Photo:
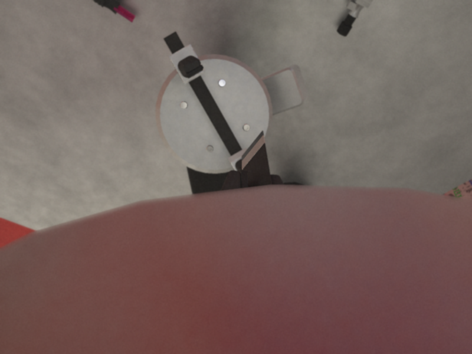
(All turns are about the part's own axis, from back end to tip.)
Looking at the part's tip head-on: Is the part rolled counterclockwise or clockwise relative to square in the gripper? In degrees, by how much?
29° counterclockwise
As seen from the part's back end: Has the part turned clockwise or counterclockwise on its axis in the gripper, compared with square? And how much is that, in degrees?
29° clockwise
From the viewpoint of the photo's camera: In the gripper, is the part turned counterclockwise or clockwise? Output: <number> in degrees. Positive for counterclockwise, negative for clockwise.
-29
